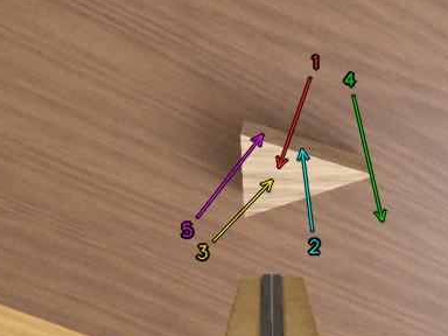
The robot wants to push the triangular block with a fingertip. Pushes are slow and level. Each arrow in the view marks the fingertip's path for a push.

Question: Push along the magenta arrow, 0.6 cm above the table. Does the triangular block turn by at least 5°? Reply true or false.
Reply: true
